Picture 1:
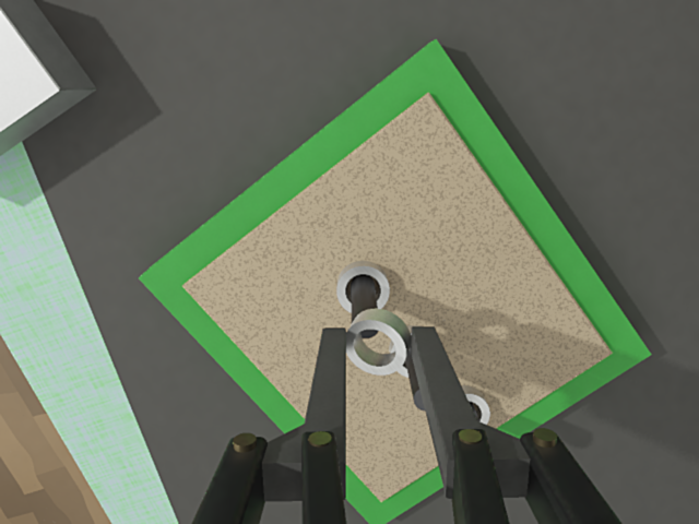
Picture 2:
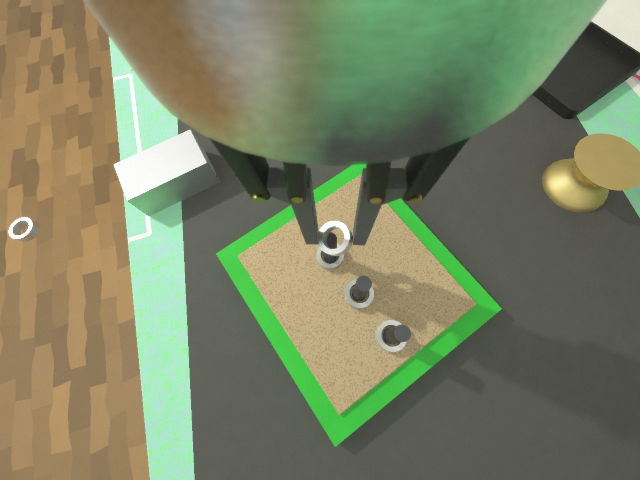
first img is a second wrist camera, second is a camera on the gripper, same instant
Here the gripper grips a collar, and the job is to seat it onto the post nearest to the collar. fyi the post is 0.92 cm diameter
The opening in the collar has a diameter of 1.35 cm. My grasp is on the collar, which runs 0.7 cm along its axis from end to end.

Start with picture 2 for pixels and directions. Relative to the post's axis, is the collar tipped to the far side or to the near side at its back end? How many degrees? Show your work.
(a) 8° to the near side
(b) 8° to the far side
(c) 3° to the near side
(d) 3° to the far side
Leading end at (337, 239)
10 mm back along its center line: (331, 236)
If it were straight, that would be at (337, 233)
The difference has a component of 2.3 px to the near side
At about 1.66 px/mm, that's 2.3 / 1.66 = 1.4 mm
Its back end leans asin(1.4 / 10) = 8° that way, so its leading end points to the far side
Answer: a

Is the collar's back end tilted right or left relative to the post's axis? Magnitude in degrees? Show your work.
Leading end at (337, 239)
10 mm back along its center line: (331, 236)
If it were straight, that would be at (337, 233)
The difference has a component of 6.0 px left
At about 1.77 px/mm, that's 6.0 / 1.77 = 3.4 mm
Its back end leans asin(3.4 / 10) = 20° that way, so its leading end points right
Answer: Left, 20°

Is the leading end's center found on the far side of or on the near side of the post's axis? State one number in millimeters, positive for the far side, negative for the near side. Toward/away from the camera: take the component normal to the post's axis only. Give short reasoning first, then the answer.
Picture 2: leading end at (337, 239), post at (329, 239)
Picture 1: leading end at (381, 335), post at (365, 325)
Let g be the gap along the axis, d the offset away from picture 2's camera, and s the offset to the right in picture 2
s ≈ 4.7 mm
In picture 2 it looks -0.7 mm out along the axis: 0.34 g + 0.94 d - 0.04 s = -0.7
In picture 1 it looks 3.4 mm out along the axis: 0.4 g - 0.92 d + 0.04 s = 3.4
Solving: g = 3.7 mm, d = -1.9 mm
Answer: -1.9
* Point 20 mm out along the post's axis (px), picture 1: (368, 354)
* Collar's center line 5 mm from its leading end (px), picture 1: (376, 344)
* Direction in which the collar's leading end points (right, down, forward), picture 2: [0.38, 0.18, 0.91]
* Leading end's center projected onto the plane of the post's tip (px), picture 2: (337, 241)
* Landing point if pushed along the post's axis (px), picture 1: (380, 330)

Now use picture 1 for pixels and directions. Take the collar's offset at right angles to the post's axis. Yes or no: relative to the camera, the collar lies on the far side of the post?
Yes

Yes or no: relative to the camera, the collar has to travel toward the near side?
Yes

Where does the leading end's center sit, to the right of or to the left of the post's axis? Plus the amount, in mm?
Right, 4.5 mm

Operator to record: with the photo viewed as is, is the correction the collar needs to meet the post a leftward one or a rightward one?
Leftward
